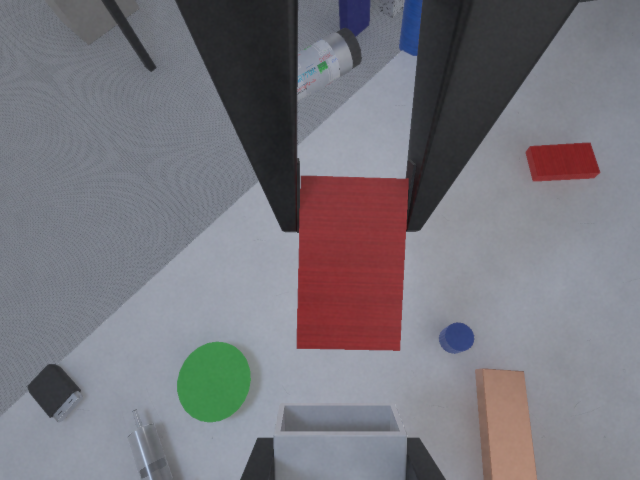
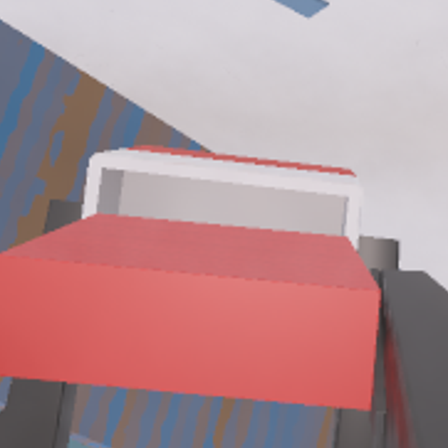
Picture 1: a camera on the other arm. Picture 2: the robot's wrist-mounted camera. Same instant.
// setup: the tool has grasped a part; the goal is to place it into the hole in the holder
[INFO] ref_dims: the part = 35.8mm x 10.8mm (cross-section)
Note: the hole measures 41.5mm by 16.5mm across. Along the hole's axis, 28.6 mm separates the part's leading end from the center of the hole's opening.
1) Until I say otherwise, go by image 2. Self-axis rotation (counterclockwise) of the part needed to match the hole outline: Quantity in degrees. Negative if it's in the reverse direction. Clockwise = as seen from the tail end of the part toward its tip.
-1

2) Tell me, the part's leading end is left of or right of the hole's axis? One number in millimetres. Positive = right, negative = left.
2.4

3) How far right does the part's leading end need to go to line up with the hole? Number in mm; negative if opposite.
-2.4

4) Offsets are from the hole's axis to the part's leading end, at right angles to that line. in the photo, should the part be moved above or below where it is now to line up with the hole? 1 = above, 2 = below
1

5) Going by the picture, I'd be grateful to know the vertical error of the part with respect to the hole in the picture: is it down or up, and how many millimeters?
Down, 1.6 mm

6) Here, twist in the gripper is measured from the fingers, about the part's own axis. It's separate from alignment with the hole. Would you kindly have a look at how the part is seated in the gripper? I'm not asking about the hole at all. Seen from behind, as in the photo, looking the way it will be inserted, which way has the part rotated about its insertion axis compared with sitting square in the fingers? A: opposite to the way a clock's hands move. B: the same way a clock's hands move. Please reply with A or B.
B

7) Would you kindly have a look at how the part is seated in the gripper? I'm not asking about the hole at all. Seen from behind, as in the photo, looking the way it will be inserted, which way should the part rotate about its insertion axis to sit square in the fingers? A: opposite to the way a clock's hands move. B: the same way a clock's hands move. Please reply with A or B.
A
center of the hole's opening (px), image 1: [338, 417]
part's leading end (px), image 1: [346, 344]
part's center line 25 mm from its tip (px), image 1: [349, 275]
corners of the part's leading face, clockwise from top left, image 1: [297, 338], [393, 340], [400, 350], [296, 348]
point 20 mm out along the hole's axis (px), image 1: [339, 365]
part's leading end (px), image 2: [218, 263]
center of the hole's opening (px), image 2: [219, 231]
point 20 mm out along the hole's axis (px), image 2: [207, 245]
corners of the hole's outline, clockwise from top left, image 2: [101, 167], [349, 196], [337, 297], [88, 267]
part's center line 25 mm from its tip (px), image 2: [206, 285]
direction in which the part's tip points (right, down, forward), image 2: [-0.02, 0.13, 0.99]
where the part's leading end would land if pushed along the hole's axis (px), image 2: [233, 241]
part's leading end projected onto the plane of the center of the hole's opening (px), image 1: [346, 419]

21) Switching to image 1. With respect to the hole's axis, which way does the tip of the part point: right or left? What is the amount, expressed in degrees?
2° left

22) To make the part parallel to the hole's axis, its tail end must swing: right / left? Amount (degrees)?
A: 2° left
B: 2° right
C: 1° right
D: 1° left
A
